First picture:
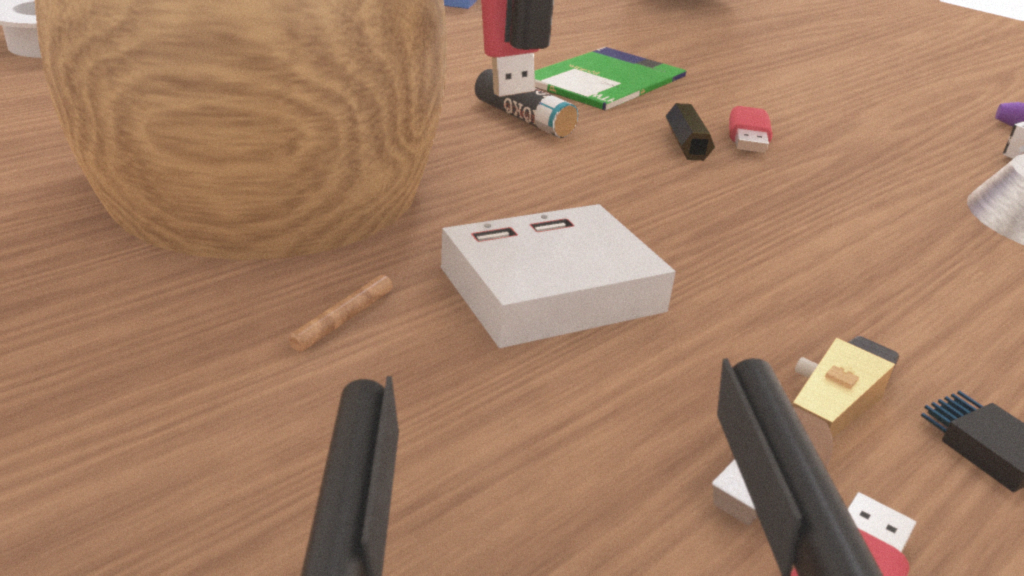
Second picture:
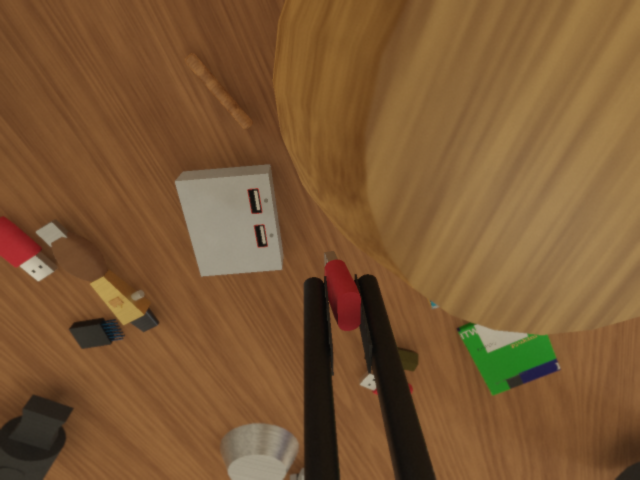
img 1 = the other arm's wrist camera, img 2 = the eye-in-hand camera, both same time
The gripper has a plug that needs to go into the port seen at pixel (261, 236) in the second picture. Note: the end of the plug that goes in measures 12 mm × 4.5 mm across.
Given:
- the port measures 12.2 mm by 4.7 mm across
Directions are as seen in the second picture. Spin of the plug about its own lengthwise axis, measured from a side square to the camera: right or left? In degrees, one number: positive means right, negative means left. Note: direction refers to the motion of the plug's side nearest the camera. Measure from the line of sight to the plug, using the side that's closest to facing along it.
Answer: 18
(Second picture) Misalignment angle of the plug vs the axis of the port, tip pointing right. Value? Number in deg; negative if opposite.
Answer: -7
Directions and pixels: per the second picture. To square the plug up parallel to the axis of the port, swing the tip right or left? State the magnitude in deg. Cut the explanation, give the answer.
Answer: Right, 7°
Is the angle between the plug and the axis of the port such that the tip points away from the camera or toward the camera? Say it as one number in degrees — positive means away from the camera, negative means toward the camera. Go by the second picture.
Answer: 5
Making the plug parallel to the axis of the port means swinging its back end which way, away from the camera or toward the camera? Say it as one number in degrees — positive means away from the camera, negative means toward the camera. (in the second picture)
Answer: 5
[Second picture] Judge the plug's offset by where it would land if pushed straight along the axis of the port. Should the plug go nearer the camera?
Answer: No
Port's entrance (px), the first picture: x=552, y=225
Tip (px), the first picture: x=514, y=92
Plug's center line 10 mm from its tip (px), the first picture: x=512, y=59
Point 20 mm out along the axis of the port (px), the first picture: x=558, y=162
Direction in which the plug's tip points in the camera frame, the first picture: [0.05, 0.89, 0.45]
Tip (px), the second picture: x=329, y=263
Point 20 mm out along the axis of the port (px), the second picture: x=256, y=257
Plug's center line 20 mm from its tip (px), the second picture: x=339, y=288
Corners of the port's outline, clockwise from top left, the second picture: x=254, y=225, x=263, y=224, x=267, y=246, x=258, y=247
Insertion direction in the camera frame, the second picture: [-0.04, -0.49, 0.87]
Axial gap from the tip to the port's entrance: 29.4 mm
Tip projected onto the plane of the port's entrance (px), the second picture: x=325, y=231
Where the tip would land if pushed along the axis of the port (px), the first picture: x=508, y=180
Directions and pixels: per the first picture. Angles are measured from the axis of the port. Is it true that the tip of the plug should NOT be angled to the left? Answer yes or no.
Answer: no
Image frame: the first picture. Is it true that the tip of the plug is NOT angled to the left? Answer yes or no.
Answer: yes
